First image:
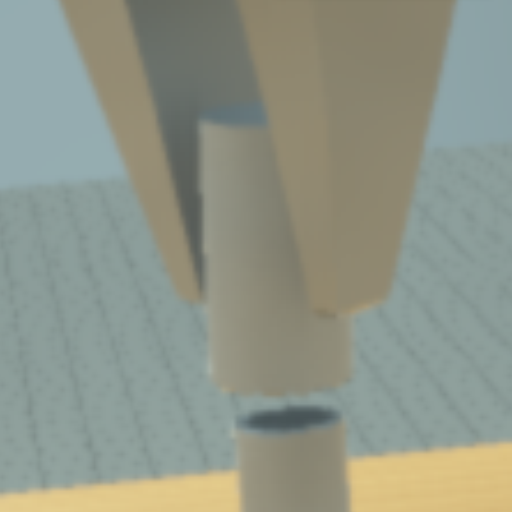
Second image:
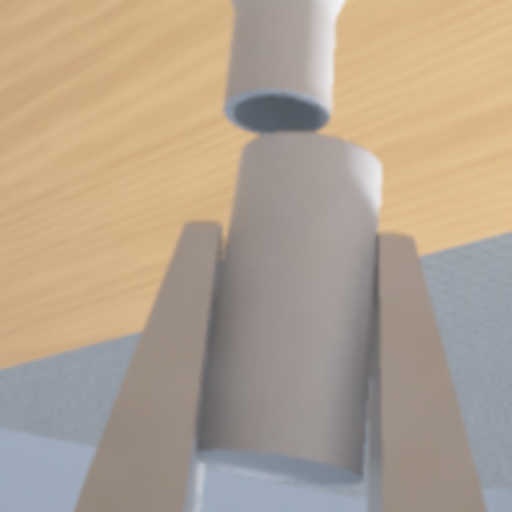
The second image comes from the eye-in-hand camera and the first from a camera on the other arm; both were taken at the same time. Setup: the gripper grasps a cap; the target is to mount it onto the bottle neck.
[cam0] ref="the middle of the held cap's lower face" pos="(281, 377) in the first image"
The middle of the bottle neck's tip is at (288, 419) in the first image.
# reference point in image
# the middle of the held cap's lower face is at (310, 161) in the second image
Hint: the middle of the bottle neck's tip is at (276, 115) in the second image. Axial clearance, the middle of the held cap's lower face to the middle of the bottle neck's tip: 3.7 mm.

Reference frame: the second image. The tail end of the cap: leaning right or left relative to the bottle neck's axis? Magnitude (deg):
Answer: Left, 3°
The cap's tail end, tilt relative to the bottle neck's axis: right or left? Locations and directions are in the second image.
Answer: Left
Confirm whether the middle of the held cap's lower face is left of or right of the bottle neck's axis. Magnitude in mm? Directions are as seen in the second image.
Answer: Right, 4.4 mm
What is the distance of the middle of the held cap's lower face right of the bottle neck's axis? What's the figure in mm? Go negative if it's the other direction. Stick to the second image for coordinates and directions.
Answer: 4.4
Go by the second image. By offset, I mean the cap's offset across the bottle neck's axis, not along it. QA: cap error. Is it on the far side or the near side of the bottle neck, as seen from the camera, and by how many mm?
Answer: Far side, 3.9 mm
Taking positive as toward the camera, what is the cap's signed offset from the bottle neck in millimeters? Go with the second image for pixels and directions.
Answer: -3.9 mm
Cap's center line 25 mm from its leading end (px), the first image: (274, 166)
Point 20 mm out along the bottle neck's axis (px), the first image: (275, 248)
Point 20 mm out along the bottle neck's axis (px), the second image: (262, 294)
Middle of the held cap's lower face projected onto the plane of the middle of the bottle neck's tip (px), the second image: (312, 132)
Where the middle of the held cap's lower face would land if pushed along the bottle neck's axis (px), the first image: (283, 407)
